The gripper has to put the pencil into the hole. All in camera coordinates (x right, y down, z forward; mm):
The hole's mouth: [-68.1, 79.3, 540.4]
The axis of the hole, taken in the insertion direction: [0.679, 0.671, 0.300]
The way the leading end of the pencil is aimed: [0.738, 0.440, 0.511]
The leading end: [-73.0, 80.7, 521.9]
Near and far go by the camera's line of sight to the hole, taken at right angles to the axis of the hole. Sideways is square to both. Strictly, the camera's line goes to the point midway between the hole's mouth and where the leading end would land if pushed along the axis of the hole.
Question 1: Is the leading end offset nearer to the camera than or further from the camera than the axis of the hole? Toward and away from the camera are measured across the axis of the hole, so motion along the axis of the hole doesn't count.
Nearer
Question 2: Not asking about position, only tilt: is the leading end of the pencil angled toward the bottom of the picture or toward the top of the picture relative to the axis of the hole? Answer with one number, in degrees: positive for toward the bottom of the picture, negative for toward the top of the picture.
-15
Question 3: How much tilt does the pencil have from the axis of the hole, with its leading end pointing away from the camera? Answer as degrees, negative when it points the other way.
11
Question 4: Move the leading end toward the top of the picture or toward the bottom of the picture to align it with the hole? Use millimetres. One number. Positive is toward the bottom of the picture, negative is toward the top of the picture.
-7.9
